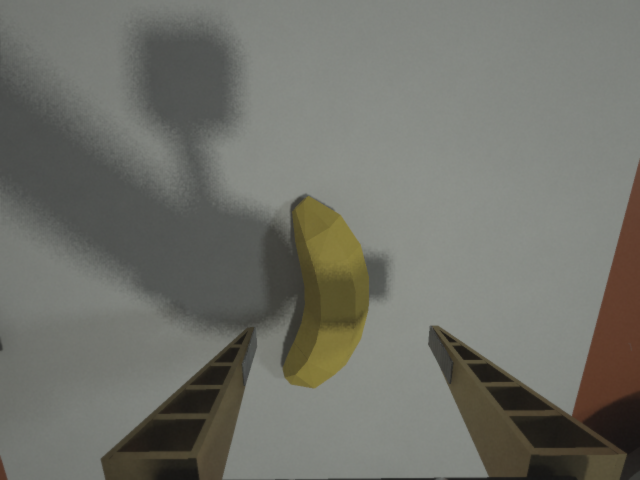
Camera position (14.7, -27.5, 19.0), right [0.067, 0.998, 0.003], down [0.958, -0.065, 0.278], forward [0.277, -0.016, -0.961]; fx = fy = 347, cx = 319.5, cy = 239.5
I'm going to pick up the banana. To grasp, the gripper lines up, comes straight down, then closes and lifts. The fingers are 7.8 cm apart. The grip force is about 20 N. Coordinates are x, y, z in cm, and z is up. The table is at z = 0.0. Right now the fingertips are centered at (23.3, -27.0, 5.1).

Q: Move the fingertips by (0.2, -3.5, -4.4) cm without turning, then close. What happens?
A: A finger hits the banana on the way in.

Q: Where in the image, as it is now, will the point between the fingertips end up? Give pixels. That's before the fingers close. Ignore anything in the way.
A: (277, 300)
